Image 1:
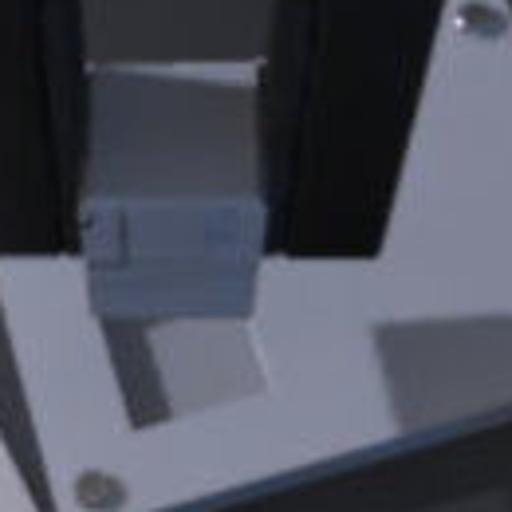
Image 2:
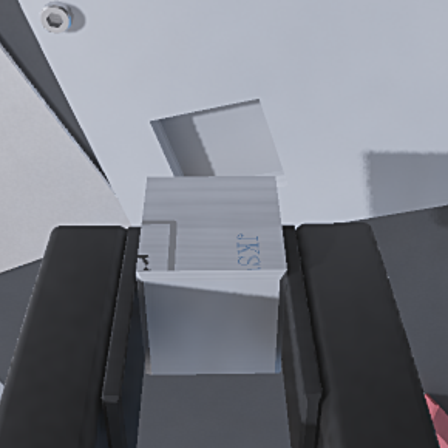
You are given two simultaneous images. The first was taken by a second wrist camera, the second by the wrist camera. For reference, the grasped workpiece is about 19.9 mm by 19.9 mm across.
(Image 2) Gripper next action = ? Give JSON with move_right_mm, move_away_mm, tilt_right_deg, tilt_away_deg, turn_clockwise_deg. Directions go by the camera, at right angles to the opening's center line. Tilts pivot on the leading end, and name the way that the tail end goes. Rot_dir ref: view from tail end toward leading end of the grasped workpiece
{"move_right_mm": -0.3, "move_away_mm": 3.6, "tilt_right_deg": -5, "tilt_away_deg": 8, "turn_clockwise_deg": -17}
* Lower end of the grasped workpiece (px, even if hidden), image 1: [171, 254]
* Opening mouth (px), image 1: [181, 345]
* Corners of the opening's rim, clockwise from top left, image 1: [93, 304], [229, 260], [273, 388], [131, 432]
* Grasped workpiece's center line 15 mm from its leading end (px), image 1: [172, 183]
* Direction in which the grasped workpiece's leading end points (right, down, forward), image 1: [0.06, 0.42, 0.91]
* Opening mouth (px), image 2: [220, 154]
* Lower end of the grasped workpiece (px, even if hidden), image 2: [212, 224]
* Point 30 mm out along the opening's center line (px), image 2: [203, 271]
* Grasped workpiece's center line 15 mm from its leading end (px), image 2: [212, 284]
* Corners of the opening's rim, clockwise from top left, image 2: [149, 121], [259, 98], [288, 185], [186, 203]
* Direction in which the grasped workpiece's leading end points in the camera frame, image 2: [-0.02, -0.57, 0.82]
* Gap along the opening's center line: 22.7 mm
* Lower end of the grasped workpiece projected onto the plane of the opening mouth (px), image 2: [223, 139]
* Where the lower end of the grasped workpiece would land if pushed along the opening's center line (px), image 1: [186, 322]
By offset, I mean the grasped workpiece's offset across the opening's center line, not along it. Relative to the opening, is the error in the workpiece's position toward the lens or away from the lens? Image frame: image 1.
Away from the lens
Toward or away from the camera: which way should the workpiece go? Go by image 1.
Toward the camera
